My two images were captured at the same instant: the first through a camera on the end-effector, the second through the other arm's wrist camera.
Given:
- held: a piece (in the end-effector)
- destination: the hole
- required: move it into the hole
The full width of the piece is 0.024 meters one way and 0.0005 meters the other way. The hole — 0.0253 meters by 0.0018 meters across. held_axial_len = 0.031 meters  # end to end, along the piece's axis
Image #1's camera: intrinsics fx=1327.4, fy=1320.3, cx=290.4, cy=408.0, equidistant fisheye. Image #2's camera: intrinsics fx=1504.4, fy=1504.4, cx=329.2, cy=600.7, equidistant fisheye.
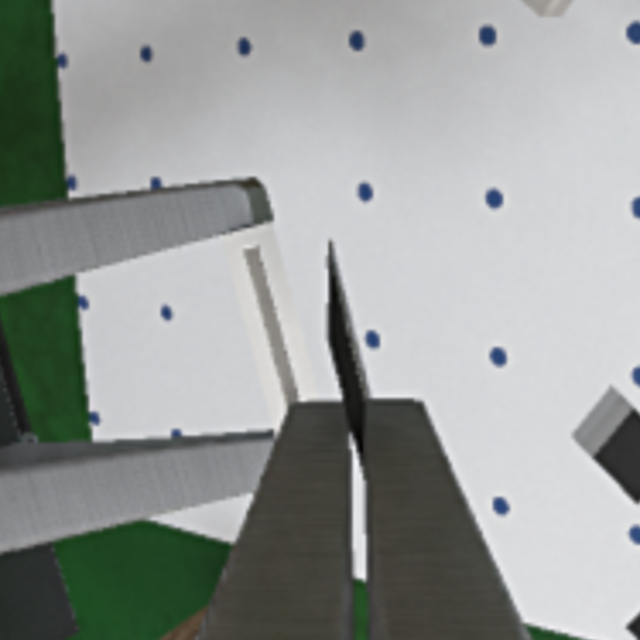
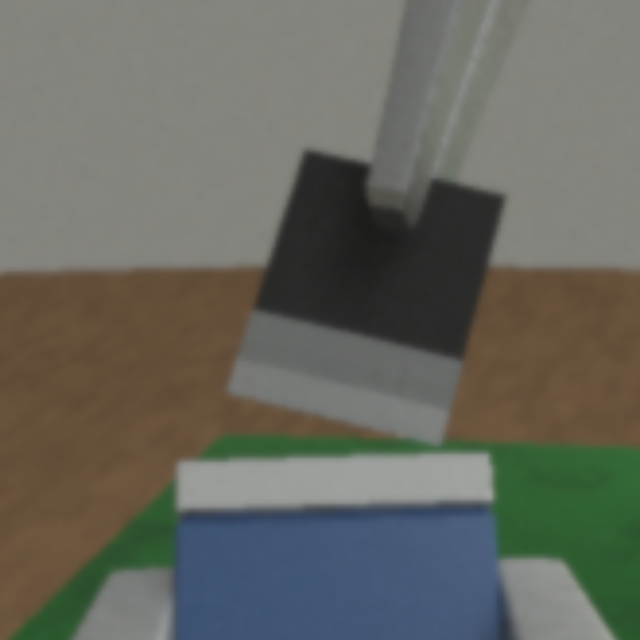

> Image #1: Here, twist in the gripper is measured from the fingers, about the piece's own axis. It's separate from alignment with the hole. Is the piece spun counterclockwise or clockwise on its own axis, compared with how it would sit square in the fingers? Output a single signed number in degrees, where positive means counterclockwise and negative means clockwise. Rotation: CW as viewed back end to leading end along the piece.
12
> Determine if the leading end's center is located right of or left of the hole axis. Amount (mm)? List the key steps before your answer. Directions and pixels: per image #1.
Leading end at x=352, y=326, hole at x=276, y=337
Gap along the axis ≈ 11.0 mm
Pushed straight in, it lands at x=345, y=320
Its miss has a component of 69.5 px right
Scale that way ≈ 7.4 px/mm
Offset = 69.5 / 7.4 = 9.4 mm
Final answer: right, 9.4 mm
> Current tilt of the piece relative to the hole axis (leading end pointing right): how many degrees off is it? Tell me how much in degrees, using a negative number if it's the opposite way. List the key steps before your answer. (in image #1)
Leading end at x=352, y=326
30 mm back along its center line: x=354, y=435
If it were straight, that would be at x=375, y=346
The difference has a component of 18.6 px left
At about 9.44 px/mm, that's 18.6 / 9.44 = 2.0 mm
Its back end leans asin(2.0 / 30) = 4° that way, so its leading end points right
Final answer: 4
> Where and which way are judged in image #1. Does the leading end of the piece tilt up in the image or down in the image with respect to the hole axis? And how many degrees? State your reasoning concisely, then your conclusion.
Leading end at x=352, y=326
30 mm back along its center line: x=354, y=435
If it were straight, that would be at x=375, y=346
The difference has a component of 90.9 px down in the image
At about 9.37 px/mm, that's 90.9 / 9.37 = 9.7 mm
Its back end leans asin(9.7 / 30) = 19° that way, so its leading end points up in the image
Final answer: up, 19°
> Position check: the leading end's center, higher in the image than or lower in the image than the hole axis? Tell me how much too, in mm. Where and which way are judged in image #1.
higher, 2.3 mm
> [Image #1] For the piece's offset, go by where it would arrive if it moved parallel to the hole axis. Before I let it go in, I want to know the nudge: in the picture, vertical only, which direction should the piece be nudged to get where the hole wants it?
Down
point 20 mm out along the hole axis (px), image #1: x=280, y=350
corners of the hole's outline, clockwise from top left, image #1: x=245, y=249, x=258, y=245, x=306, y=424, x=293, y=427
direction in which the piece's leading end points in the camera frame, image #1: [0.03, -0.45, 0.89]
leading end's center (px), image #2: x=332, y=418
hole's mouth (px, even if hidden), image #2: x=332, y=472
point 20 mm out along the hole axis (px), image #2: x=327, y=300
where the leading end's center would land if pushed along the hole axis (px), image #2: x=335, y=511
